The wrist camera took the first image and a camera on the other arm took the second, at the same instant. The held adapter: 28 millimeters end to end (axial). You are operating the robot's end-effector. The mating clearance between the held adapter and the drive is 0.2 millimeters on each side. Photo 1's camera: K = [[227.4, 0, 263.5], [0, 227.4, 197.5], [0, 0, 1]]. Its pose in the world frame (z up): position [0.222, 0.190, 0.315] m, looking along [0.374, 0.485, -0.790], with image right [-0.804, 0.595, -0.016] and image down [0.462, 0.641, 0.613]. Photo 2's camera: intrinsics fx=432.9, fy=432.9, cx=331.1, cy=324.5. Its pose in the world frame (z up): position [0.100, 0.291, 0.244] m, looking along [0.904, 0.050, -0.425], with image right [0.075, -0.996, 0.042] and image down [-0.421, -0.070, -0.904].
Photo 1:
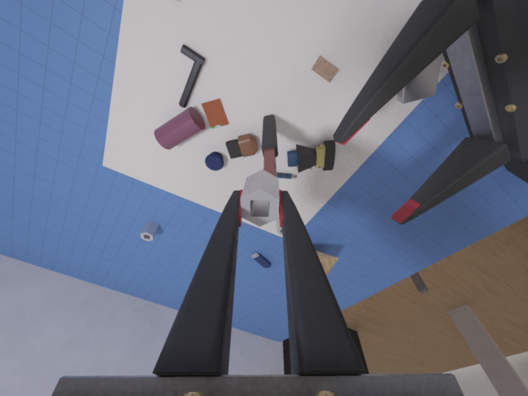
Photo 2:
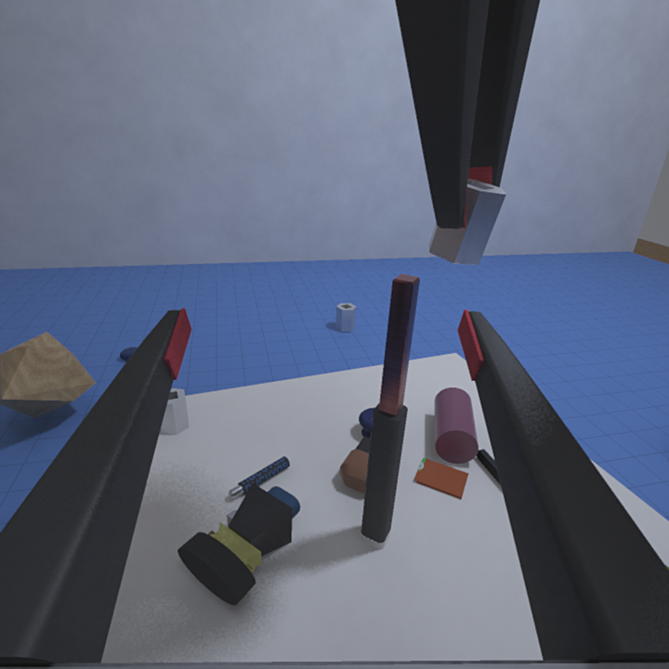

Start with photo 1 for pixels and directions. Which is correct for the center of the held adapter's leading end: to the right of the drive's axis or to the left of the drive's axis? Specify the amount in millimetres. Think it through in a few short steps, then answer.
Leading end at x=262, y=186, drive at x=270, y=195
Gap along the axis ≈ 12.9 mm
Pushed straight on, it lands at x=262, y=175
Its miss has a component of 7.9 px to the left
Scale that way ≈ 1.45 px/mm
Offset = 7.9 / 1.45 = 5.4 mm
Answer: left, 5.4 mm
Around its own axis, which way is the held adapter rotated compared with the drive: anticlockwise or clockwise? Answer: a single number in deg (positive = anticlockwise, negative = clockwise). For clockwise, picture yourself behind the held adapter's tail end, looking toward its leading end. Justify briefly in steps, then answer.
Across its leading end, its midline runs from x=246, y=185 to x=278, y=186
Matched to the drive, that would run from x=247, y=188 to x=277, y=183
So it's rolled about 13° clockwise
Answer: -13
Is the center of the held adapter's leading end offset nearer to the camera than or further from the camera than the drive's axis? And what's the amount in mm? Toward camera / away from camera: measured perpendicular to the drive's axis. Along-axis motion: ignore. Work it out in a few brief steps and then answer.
Photo 1: leading end at x=262, y=186, drive at x=270, y=195
Photo 2: leading end at x=453, y=254, drive at x=406, y=277
Let g be the gap along the axis, d the offset away from photo 1's camera, and s the offset to the right in photo 1
s ≈ -5.5 mm
In photo 1 it looks -5.6 mm out along the axis: 0.6 g + 0.8 d + 0.02 s = -5.6
In photo 2 it looks 11.1 mm out along the axis: 0.95 g + 0.15 d - 0.27 s = 11.1
Solving: g = 12.7 mm, d = -16.4 mm
Answer: nearer, 16.4 mm
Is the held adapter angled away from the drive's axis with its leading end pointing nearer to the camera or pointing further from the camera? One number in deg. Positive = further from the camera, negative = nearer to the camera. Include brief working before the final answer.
If it were straight, the held adapter would be seen about 35° from end-on
It's seen about 25° from end-on
Its tail end leans 35 - 25 = 10° nearer to the camera, so its leading end points further from the camera
Answer: 10
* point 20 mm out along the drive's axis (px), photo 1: x=270, y=213
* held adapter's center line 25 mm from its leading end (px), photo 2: x=475, y=192
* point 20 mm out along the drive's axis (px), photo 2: x=412, y=231
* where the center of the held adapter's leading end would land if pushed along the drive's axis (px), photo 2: x=448, y=284
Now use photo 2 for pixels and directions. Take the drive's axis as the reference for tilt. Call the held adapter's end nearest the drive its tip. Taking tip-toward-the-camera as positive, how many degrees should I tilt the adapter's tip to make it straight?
3 degrees
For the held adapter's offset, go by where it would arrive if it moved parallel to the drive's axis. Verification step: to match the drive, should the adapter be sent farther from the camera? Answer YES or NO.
YES
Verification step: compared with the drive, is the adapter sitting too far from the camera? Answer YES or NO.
NO
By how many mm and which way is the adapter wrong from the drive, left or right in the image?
17.2 mm right
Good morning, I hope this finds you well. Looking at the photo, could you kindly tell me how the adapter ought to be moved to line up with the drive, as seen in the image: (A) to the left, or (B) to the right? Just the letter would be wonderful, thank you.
A
